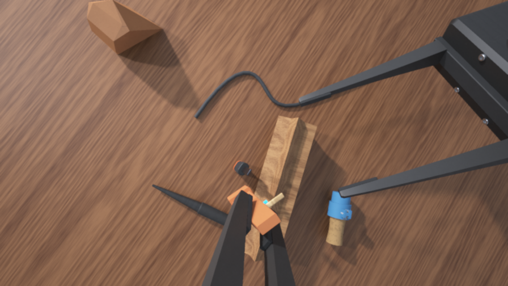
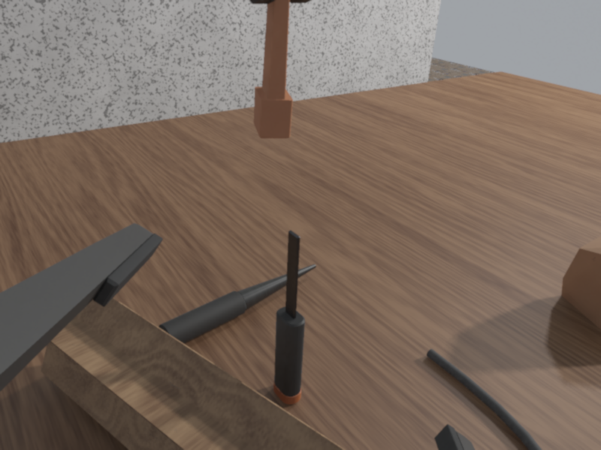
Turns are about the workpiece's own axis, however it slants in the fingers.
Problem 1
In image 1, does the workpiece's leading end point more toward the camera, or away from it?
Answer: away
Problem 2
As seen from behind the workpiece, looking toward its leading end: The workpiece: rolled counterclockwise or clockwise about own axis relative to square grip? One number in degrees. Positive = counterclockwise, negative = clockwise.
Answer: -23
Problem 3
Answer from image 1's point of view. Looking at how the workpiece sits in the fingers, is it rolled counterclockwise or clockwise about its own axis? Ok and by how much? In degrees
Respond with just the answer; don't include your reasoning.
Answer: clockwise, 23°
